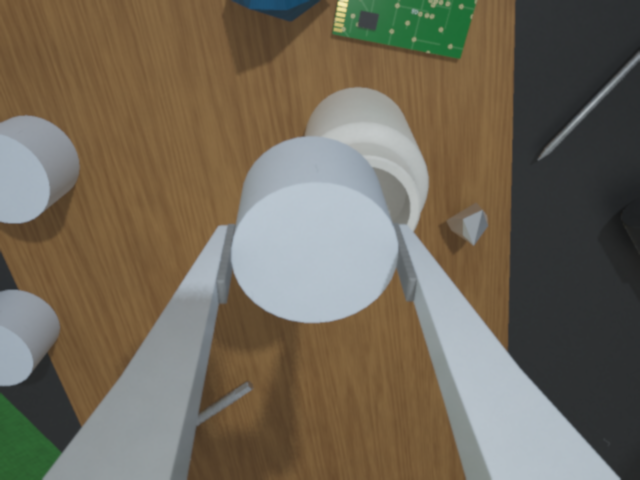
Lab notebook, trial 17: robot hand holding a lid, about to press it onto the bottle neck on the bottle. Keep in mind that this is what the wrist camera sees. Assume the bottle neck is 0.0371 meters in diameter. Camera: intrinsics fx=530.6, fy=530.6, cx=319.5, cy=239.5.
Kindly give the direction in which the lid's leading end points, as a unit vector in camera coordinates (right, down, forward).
[-0.04, -0.52, 0.85]

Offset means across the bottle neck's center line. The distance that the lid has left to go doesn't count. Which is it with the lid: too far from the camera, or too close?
Too close to the camera, 9.1 mm.

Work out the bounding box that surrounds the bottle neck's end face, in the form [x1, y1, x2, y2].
[310, 158, 418, 257]

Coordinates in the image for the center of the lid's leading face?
[311, 202]

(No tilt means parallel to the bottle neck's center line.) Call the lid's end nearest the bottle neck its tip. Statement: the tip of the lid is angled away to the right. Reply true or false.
false

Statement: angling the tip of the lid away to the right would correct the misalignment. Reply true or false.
true

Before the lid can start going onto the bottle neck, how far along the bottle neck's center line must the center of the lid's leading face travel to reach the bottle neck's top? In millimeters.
14.8 mm

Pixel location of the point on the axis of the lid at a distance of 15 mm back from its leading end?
[313, 227]

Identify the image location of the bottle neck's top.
[364, 210]

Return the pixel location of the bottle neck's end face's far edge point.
[362, 258]

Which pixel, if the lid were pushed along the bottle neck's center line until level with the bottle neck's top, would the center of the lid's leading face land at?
[313, 184]

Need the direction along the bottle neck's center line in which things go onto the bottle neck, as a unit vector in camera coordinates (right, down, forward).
[0.03, -0.45, 0.89]

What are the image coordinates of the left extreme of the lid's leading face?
[241, 205]

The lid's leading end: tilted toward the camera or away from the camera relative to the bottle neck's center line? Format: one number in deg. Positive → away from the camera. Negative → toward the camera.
-5

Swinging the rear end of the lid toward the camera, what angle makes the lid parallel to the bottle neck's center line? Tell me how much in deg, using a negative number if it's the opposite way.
5
